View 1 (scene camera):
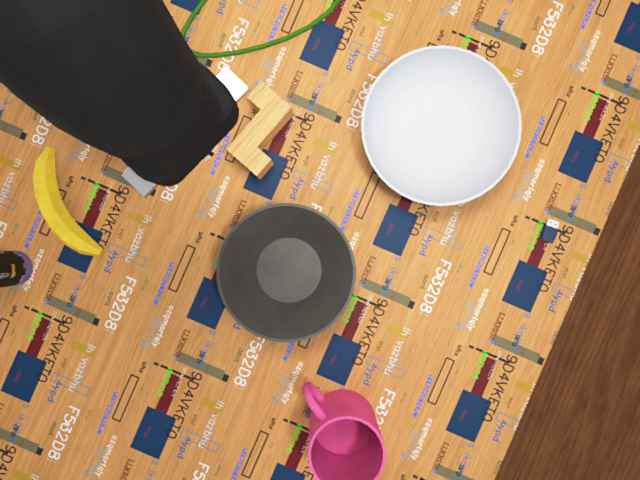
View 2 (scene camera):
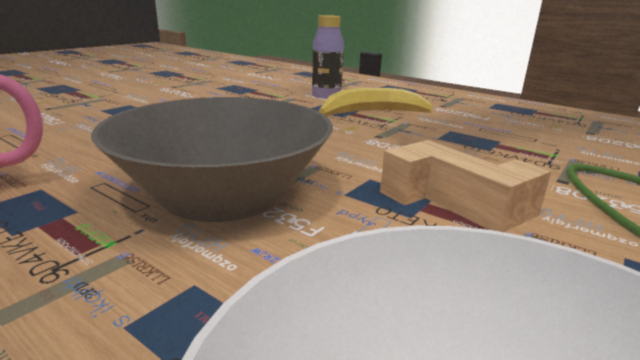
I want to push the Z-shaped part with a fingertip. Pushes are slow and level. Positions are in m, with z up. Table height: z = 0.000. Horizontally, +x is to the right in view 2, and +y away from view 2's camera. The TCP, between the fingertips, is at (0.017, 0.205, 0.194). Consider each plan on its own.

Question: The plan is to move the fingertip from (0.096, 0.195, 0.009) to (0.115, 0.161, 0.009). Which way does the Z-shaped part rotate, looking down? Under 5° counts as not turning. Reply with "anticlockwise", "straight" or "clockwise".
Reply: clockwise

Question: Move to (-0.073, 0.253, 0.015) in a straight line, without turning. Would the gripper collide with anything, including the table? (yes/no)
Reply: yes

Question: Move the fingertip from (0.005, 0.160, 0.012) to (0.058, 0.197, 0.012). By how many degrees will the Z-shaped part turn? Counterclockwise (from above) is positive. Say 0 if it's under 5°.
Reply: -37

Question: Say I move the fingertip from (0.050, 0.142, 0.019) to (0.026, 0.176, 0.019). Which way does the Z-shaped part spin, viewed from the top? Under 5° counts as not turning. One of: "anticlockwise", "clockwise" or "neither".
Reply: clockwise

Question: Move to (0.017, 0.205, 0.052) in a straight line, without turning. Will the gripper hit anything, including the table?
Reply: No
